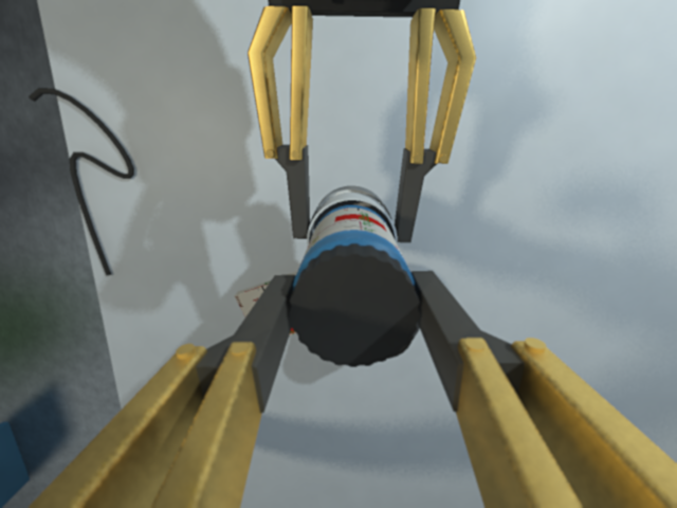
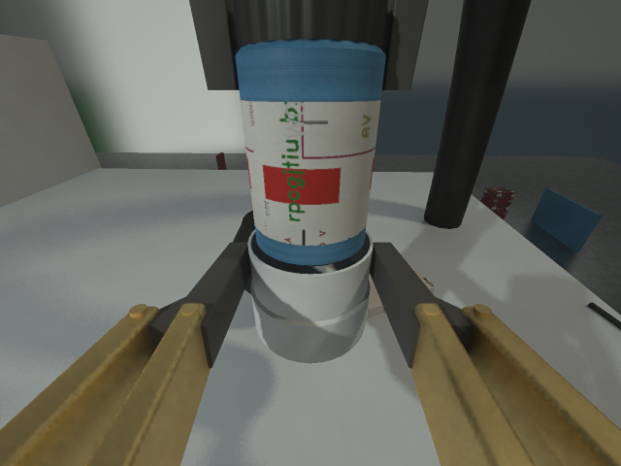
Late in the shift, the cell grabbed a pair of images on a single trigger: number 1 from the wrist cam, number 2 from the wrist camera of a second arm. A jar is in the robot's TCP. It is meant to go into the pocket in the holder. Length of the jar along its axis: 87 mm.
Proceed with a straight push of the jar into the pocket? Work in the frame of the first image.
Yes. It's lined up and straight, so guide it straight in.
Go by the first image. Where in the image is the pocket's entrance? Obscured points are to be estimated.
(351, 243)
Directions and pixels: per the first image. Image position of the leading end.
(351, 243)
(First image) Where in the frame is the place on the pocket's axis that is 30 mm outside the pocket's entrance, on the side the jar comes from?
(352, 259)
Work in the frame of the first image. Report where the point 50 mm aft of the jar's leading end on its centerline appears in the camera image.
(352, 274)
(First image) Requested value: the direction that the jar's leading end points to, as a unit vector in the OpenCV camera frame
[0.03, -0.35, 0.94]
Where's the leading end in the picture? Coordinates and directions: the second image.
(310, 237)
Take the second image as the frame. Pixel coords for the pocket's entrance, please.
(310, 237)
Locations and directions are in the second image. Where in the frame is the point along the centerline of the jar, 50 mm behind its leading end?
(310, 127)
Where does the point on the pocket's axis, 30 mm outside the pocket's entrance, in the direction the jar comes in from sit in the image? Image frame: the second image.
(310, 177)
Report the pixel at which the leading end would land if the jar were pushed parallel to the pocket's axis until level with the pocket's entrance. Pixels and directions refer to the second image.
(310, 237)
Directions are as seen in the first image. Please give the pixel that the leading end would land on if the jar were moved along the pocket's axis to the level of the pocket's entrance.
(351, 243)
